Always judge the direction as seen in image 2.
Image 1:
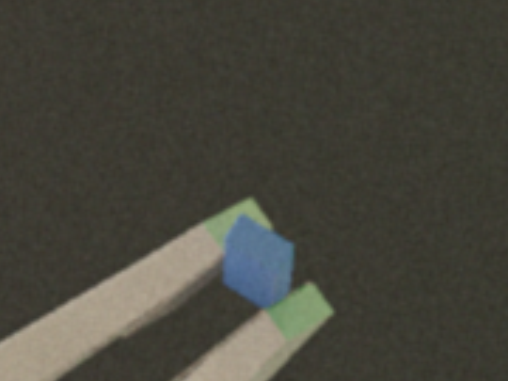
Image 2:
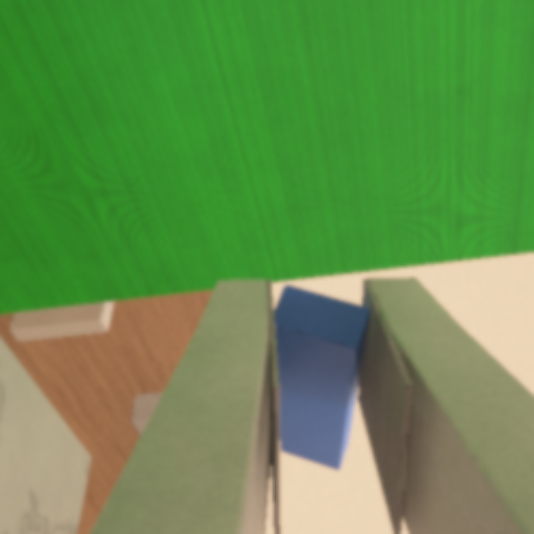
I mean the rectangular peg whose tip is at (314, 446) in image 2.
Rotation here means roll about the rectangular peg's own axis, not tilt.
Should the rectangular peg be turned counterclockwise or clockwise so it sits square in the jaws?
Counterclockwise
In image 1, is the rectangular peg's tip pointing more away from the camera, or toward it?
Toward
